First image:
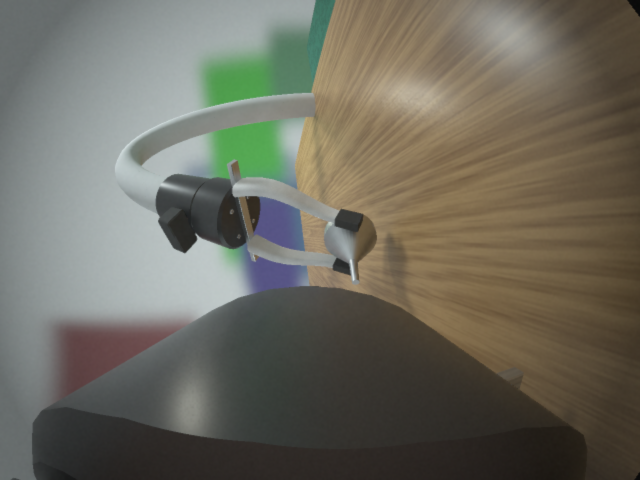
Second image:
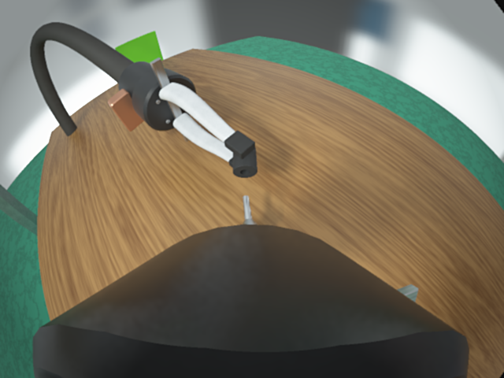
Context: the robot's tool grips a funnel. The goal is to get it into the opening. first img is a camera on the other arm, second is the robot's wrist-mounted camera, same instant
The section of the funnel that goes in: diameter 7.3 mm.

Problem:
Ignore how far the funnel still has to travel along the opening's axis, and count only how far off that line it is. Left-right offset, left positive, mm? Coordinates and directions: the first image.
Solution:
-32.3 mm
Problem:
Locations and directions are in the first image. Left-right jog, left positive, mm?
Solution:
32.3 mm
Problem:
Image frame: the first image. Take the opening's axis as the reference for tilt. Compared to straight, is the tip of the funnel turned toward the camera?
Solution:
Yes
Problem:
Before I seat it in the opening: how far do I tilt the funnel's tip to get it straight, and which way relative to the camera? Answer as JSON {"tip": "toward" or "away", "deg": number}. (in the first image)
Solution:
{"tip": "away", "deg": 4.9}
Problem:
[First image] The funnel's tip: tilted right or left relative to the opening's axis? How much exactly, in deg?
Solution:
2.1° left
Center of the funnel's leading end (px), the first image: (355, 282)
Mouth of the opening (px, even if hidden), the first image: (314, 293)
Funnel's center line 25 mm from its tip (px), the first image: (353, 260)
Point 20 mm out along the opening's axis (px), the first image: (314, 273)
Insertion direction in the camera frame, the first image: [0.01, 0.69, -0.72]
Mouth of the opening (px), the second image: (245, 172)
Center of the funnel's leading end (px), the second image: (245, 196)
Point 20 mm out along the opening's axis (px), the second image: (245, 193)
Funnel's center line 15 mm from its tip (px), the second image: (247, 211)
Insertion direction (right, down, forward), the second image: [-0.03, -0.91, 0.41]
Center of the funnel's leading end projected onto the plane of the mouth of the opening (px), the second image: (245, 188)
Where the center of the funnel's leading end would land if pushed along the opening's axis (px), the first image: (357, 291)
